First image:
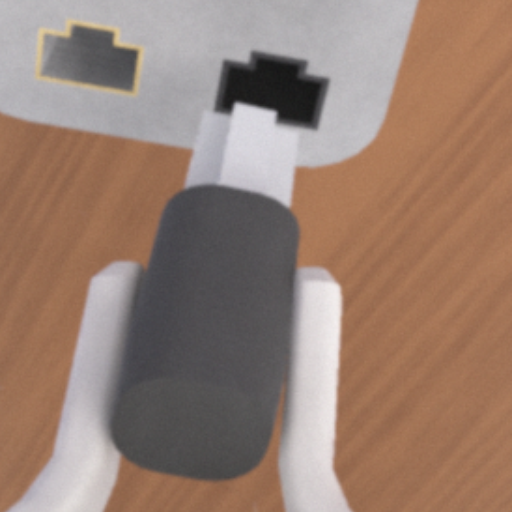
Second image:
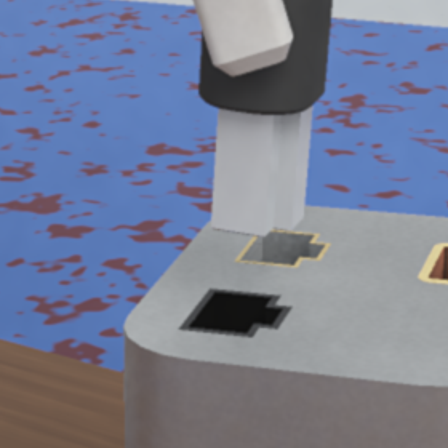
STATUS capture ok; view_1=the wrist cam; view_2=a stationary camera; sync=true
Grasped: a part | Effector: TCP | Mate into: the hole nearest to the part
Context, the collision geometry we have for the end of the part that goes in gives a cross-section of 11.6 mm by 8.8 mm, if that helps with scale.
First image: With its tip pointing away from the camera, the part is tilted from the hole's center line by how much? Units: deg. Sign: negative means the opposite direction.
3

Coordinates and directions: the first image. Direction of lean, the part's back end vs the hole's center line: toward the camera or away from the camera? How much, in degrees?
toward, 3°

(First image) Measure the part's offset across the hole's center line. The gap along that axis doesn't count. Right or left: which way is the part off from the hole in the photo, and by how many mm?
Left, 2.1 mm

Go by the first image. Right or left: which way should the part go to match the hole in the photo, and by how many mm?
Right, 2.1 mm

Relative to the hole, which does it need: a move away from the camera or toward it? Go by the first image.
away

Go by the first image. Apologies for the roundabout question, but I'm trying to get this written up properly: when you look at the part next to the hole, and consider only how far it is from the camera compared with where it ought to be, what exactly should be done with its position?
Move it farther from the camera
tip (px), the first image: (246, 141)
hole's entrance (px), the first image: (271, 95)
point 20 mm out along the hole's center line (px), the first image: (252, 209)
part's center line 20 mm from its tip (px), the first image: (222, 267)
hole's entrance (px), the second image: (230, 312)
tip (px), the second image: (252, 218)
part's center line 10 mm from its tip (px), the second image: (258, 138)
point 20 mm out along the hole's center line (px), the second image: (232, 153)
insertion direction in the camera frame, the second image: [0.03, 0.91, 0.42]
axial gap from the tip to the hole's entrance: 11.4 mm
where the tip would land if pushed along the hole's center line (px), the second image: (251, 307)
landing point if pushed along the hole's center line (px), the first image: (257, 80)
